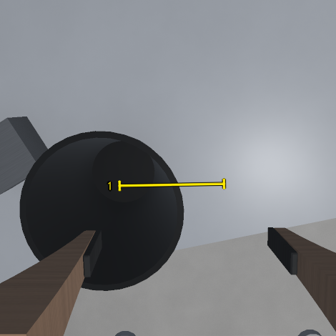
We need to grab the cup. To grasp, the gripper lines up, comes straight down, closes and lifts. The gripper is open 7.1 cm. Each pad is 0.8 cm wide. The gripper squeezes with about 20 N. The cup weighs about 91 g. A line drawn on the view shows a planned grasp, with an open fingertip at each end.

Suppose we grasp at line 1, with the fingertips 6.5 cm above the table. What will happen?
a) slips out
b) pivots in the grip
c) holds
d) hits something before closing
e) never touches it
c
